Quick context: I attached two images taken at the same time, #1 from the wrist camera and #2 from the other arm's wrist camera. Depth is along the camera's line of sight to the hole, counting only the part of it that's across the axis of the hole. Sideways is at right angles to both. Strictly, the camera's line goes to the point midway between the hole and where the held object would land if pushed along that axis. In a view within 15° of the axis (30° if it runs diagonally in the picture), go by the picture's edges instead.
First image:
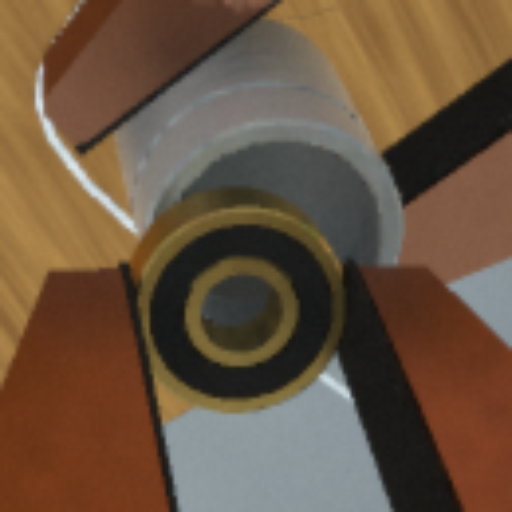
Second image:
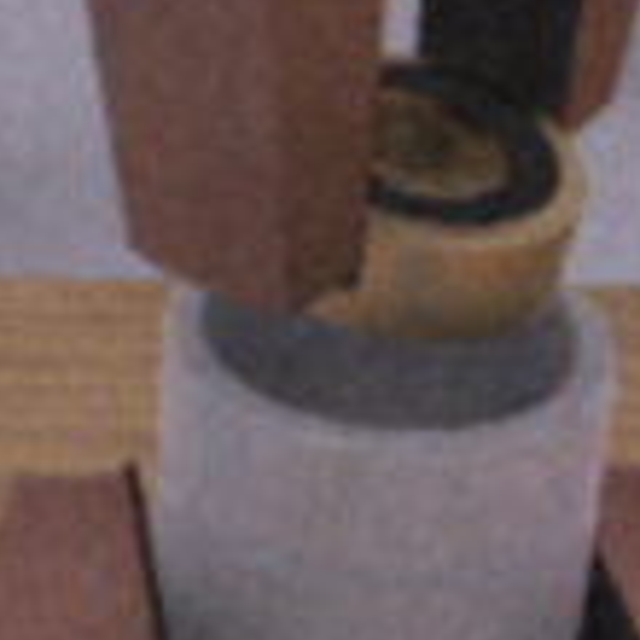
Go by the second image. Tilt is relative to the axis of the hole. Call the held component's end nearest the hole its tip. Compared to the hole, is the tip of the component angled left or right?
Left.
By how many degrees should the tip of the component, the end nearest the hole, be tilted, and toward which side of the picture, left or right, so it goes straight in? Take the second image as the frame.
9° to the right
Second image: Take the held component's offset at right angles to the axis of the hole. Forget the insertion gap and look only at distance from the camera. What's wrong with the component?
Too far from the camera.
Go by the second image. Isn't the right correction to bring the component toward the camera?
Yes
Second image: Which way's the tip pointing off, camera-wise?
Away from the camera.
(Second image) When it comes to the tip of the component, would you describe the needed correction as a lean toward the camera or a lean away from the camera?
Toward
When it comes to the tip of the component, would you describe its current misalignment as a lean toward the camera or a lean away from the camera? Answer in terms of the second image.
Away
